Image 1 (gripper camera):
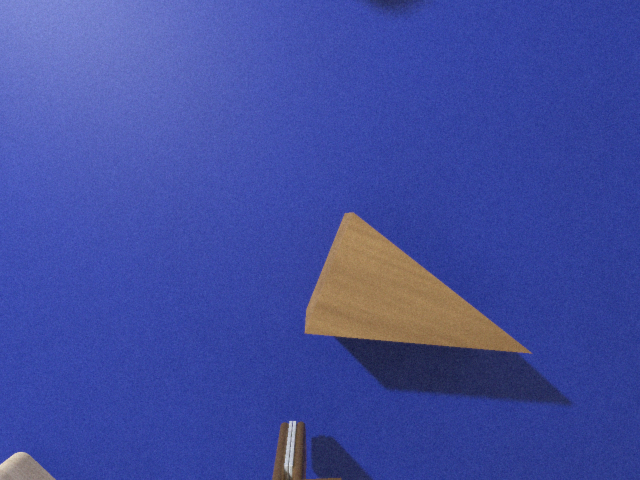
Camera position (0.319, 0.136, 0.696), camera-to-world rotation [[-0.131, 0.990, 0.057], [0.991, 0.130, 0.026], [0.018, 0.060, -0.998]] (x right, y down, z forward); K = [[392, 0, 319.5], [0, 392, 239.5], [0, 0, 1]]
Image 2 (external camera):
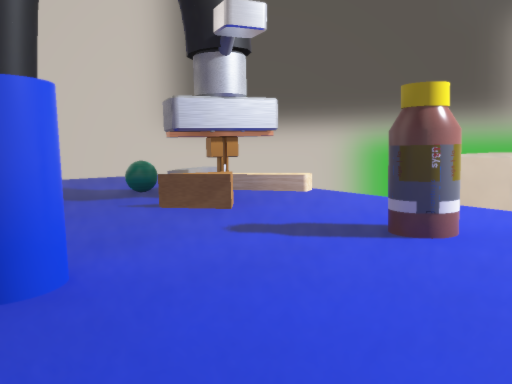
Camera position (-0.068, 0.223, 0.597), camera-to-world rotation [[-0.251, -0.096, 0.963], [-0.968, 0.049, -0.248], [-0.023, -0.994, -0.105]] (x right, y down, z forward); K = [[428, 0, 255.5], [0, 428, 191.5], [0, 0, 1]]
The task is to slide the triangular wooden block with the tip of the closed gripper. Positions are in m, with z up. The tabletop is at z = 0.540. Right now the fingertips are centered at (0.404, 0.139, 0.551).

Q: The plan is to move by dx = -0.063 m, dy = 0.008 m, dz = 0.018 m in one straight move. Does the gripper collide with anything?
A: Yes.
